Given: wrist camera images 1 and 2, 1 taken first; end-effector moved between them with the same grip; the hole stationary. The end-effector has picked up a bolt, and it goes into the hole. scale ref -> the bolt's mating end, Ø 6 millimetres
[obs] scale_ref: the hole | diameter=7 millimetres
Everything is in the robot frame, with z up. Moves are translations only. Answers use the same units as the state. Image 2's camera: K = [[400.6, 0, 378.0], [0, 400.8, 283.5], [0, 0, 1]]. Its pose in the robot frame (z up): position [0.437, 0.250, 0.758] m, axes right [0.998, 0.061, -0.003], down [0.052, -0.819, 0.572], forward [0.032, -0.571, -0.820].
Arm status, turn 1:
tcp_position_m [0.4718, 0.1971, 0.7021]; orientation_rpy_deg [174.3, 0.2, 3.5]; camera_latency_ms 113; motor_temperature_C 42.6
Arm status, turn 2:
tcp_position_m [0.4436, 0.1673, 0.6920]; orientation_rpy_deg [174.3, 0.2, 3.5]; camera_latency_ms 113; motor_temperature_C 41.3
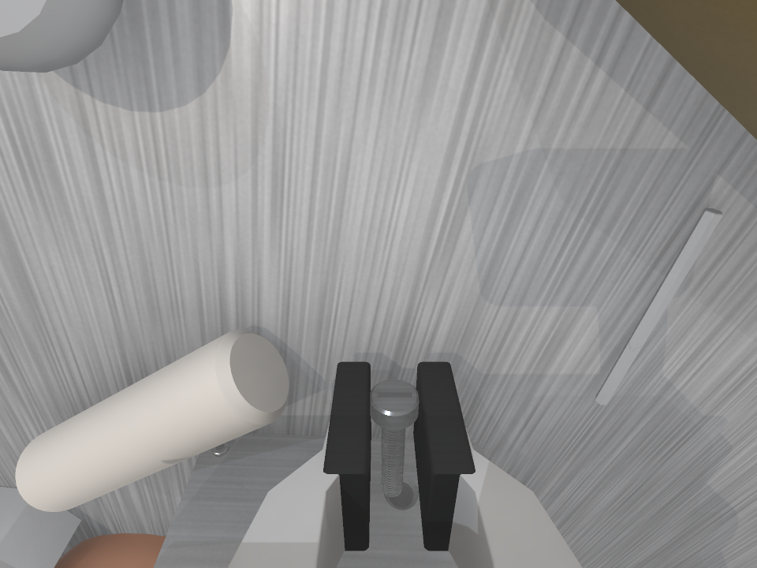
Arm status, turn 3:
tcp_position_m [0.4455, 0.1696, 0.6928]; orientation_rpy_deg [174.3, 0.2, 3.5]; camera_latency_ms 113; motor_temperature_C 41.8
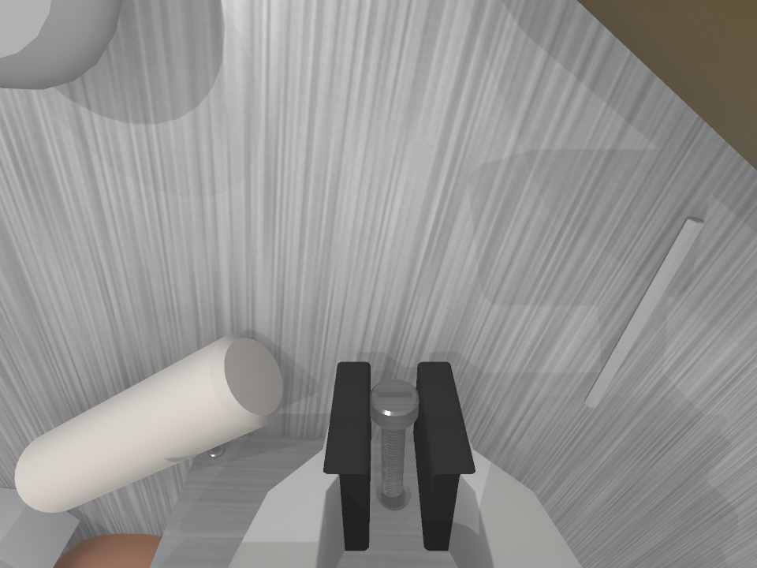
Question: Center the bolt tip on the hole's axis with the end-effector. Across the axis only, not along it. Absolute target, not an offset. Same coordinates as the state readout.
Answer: [0.4462, 0.1696, 0.6928]

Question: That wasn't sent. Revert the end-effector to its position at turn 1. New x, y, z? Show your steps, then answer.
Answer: Now at [0.4455, 0.1696, 0.6928]
Move by [0.0263, 0.0275, 0.0093]
x: 0.4455 + 0.0263 = 0.4718
y: 0.1696 + 0.0275 = 0.1971
z: 0.6928 + 0.0093 = 0.7021
So: [0.4718, 0.1971, 0.7021]

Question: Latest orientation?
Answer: [174.3, 0.2, 3.5]
